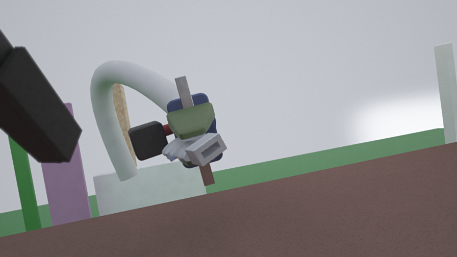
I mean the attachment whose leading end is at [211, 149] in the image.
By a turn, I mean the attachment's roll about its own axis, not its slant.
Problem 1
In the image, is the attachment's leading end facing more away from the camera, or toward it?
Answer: toward

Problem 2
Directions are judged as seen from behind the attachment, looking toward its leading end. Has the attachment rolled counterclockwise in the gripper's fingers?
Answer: no

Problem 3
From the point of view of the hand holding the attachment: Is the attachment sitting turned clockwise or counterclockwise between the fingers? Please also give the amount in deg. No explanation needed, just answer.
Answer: clockwise, 15.6°
